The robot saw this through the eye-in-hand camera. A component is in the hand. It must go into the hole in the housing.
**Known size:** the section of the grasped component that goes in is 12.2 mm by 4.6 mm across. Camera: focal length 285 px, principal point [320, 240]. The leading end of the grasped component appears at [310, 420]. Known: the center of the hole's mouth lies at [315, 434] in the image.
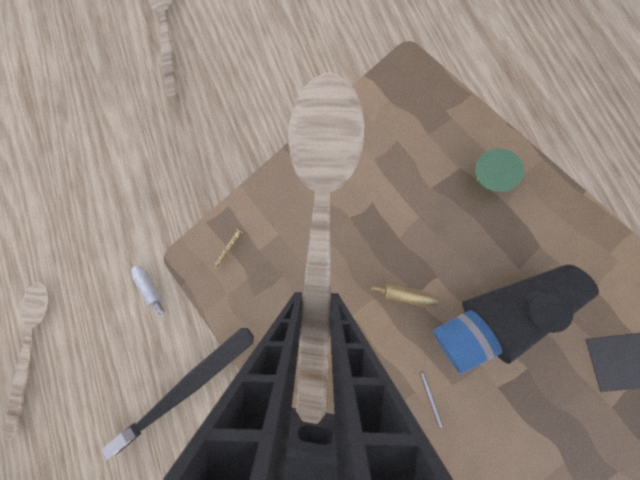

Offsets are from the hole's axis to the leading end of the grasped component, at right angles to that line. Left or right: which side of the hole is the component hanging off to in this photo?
left
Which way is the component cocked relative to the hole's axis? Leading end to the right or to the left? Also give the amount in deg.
left, 1°
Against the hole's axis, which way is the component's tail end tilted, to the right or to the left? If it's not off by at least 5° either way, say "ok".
ok
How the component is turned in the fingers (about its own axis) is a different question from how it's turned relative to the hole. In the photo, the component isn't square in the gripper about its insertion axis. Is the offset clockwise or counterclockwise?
Clockwise
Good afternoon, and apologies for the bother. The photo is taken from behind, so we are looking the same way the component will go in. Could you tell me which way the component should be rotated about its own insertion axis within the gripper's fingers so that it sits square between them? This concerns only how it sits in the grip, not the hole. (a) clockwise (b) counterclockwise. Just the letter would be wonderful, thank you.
b
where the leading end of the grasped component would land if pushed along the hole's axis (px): [309, 432]
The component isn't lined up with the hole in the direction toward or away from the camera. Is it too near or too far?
Too far
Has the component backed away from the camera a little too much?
Yes
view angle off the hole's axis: 44°
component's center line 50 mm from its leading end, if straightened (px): [313, 310]
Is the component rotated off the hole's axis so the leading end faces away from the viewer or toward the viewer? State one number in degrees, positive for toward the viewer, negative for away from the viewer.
4
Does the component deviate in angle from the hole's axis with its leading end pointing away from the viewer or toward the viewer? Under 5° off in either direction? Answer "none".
none
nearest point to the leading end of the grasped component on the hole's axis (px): [315, 422]
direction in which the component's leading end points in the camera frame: [-0.05, 0.99, 0.15]
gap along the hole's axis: 6.2 mm
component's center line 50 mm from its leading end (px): [316, 307]
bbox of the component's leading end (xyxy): [301, 416, 318, 423]
